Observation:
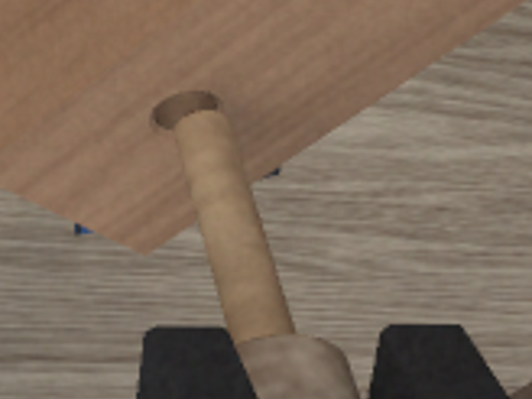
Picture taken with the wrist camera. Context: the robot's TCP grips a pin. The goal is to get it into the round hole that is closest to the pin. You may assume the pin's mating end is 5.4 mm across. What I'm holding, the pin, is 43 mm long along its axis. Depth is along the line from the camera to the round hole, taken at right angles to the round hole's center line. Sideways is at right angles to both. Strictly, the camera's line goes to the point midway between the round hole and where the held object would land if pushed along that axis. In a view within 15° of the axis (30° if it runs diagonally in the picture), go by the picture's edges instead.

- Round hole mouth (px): x=186, y=115
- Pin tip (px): x=199, y=121
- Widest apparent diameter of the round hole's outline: 64 px
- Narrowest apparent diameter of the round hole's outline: 39 px
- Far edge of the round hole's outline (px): x=192, y=133
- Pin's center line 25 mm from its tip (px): x=268, y=353

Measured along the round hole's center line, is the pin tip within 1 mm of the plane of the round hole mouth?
No
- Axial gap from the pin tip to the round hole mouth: 2.8 mm
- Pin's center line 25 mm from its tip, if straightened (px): x=276, y=354
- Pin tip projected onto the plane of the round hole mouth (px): x=192, y=99

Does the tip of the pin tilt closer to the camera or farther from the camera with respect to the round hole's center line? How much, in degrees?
Farther, 1°

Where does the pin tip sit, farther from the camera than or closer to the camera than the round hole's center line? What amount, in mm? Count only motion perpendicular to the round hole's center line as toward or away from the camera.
Closer, 2.2 mm

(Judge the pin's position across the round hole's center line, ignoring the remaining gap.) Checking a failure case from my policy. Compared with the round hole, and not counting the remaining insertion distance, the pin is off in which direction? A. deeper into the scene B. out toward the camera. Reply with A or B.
B

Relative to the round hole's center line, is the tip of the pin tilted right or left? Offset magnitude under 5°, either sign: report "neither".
neither
